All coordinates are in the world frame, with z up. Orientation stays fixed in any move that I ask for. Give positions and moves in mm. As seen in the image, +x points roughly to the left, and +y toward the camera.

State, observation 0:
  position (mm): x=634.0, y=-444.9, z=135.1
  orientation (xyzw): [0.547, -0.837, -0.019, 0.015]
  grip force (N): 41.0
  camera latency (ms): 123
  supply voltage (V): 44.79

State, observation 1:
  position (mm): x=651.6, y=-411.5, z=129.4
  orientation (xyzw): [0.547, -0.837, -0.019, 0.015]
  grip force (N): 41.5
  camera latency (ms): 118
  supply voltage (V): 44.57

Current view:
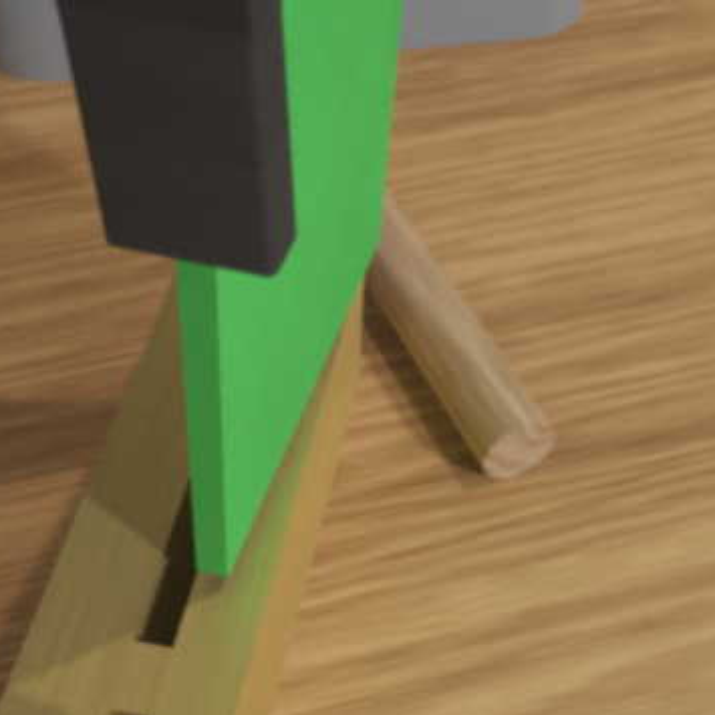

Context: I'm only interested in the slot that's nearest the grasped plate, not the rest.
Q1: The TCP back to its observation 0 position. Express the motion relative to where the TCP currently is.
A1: x=-17.6, y=-33.4, z=5.7
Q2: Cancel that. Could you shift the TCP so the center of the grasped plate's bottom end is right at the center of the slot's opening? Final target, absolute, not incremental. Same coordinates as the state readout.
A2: x=663.0, y=-404.9, z=126.6
